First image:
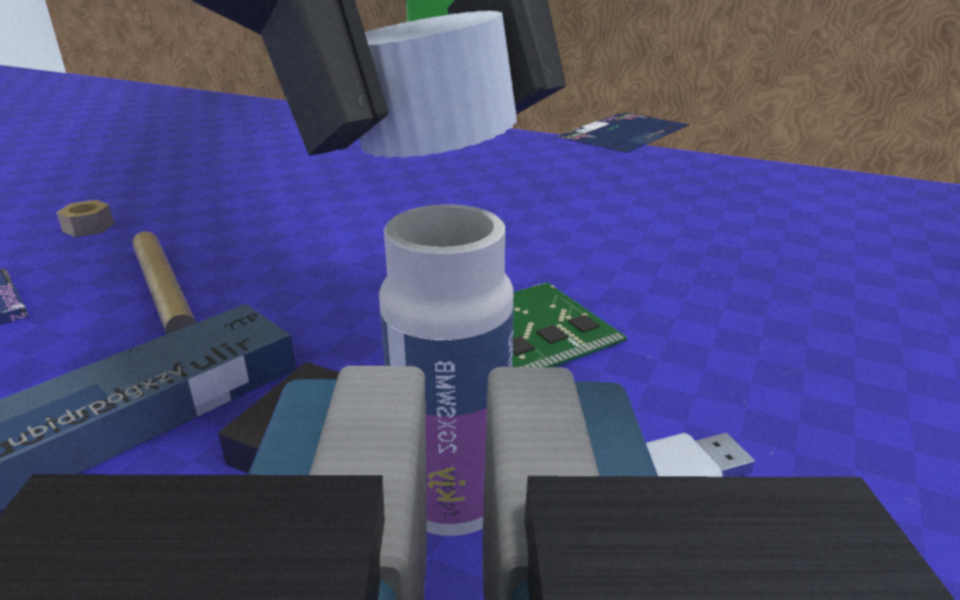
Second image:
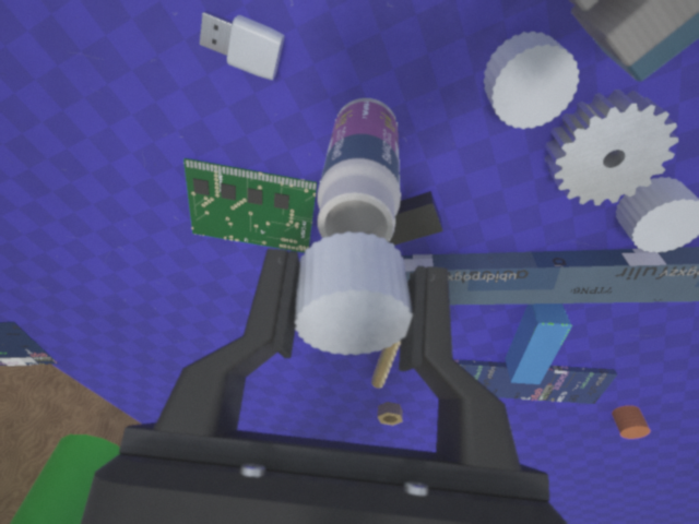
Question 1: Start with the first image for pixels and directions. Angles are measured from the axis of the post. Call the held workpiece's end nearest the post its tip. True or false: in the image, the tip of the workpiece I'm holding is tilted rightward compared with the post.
True
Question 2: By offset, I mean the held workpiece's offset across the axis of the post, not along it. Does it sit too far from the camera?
Yes.
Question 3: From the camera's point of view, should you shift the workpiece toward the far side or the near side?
The near side
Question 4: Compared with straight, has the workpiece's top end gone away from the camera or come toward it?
Away
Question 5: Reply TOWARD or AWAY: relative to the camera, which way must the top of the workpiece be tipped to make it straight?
TOWARD
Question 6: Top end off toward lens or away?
away
